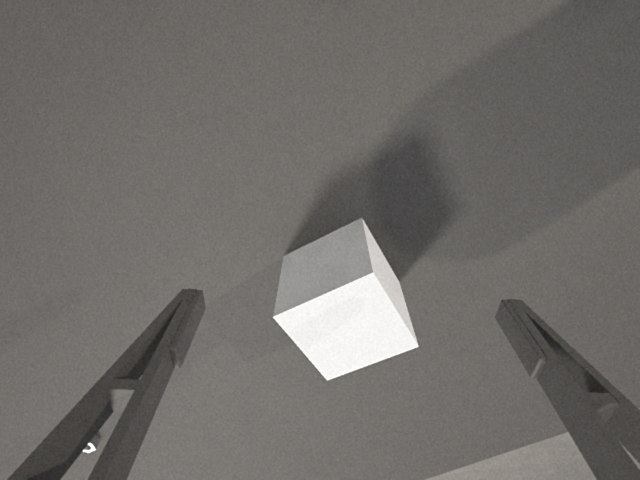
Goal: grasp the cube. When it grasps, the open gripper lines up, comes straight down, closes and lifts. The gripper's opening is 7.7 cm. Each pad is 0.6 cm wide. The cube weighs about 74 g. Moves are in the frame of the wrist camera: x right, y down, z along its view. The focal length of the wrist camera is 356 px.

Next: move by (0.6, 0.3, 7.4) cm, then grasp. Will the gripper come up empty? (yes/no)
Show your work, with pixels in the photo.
Open fingertips: (269, 278) and (432, 284)
Their height above the table: 1.4 cm
Way in: clear.
The fingers overlap it by 2.9 cm from their tips.
Width at the pads: 5.2 cm
Once gripped, the pads press on it about 25° from head-on.
Weight: about 74 g
Center of mass: (344, 297), 0.5 cm horizontally from the middle of where it's gripped
The pads can hold that.
Answer: no
